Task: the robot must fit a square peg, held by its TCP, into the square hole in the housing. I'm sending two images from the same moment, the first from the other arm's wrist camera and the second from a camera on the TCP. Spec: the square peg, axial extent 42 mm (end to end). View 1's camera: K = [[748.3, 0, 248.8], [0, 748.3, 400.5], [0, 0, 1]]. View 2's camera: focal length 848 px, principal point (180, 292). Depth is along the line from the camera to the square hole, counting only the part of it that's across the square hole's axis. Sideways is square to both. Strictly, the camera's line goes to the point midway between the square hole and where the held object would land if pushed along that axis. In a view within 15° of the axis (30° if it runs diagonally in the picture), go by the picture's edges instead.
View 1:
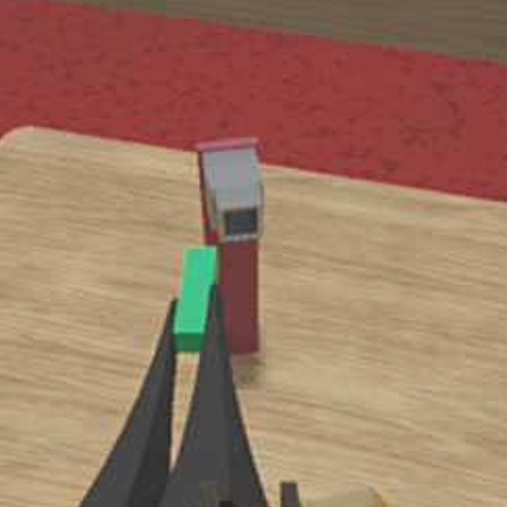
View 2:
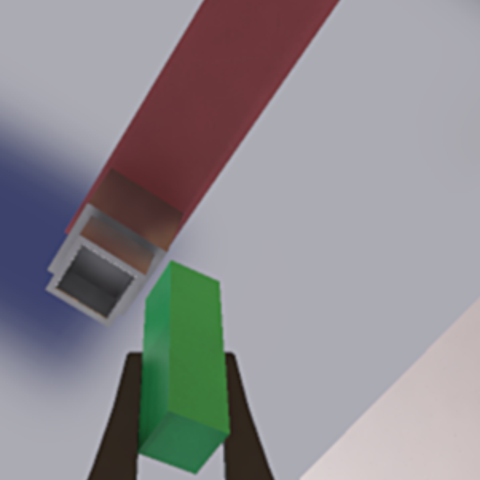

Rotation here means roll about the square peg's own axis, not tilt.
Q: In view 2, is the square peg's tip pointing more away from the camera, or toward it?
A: away
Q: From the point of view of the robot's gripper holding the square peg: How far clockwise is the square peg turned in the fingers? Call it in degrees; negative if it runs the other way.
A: 28
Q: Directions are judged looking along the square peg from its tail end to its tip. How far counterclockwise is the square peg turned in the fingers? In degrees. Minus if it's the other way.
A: -28
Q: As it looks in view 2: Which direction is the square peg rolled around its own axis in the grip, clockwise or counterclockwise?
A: clockwise
